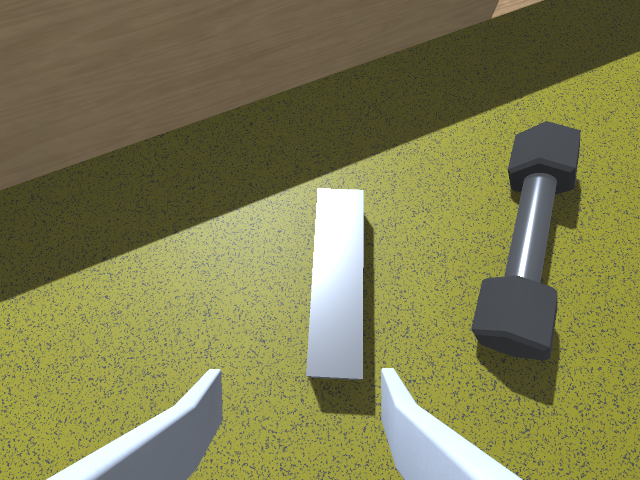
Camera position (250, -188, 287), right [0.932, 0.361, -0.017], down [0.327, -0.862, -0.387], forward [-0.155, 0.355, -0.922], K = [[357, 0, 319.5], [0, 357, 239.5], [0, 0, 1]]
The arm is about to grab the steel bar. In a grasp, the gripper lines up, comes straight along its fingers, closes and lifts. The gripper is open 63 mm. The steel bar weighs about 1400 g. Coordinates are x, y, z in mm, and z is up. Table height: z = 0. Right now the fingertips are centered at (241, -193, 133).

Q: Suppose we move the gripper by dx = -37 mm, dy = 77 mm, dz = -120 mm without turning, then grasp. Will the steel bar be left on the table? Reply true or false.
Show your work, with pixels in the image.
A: Open fingertips: (265, 277) and (343, 276)
Their height above the table: 13 mm
Way in: a finger hits the steel bar at (347, 296).
Answer: true
